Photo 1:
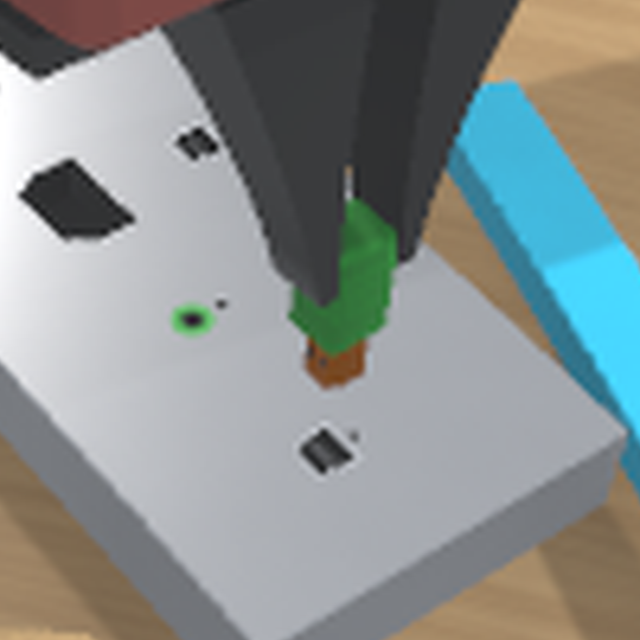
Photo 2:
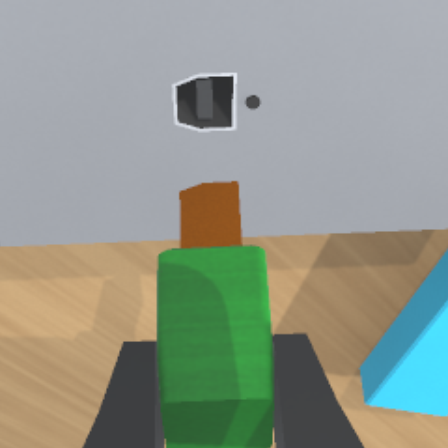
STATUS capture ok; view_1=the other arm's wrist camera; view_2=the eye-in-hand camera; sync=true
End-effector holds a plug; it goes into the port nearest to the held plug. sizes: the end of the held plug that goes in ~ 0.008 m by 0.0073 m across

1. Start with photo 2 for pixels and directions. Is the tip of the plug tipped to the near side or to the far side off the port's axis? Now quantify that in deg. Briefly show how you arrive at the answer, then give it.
If it were straight, the plug would be seen about 44° from end-on
It's seen about 44° from end-on
Its back end leans 44 - 44 = 0°
Answer: 0 degrees
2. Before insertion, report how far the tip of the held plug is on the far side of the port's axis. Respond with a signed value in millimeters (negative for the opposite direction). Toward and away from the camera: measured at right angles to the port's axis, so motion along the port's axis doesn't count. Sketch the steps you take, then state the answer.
Photo 2: tip at (209, 205), port at (204, 103)
Photo 1: tip at (330, 370), port at (323, 452)
Let g be the gap along the axis, d the offset away from photo 2's camera, and s the offset to the right in photo 2
s ≈ 0.0 mm
In photo 2 it looks 12.1 mm out along the axis: 0.62 g + 0.79 d = 12.1
In photo 1 it looks 13.9 mm out along the axis: 0.63 g - 0.54 d + 0.56 s = 13.9
Solving: g = 21.0 mm, d = -1.2 mm
Answer: -1.2
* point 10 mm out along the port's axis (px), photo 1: (329, 416)
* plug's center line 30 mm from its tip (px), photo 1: (347, 245)
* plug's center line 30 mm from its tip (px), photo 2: (217, 402)
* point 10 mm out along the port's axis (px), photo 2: (207, 152)
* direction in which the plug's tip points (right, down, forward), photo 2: [-0.02, -0.86, 0.51]
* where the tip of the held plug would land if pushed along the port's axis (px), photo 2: (204, 96)
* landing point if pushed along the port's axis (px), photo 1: (320, 448)
